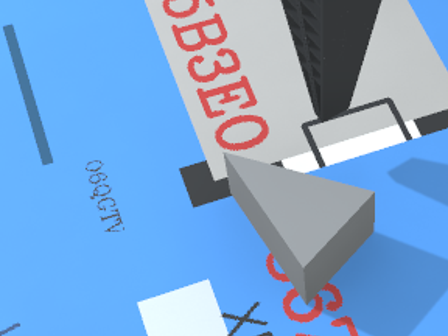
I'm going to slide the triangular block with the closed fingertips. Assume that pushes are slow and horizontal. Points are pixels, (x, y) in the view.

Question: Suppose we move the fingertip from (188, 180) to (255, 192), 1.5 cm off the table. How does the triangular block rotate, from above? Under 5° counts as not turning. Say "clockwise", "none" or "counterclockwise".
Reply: clockwise

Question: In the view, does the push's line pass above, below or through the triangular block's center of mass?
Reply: Above it

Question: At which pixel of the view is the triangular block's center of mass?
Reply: (301, 222)

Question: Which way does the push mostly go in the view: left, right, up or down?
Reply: right
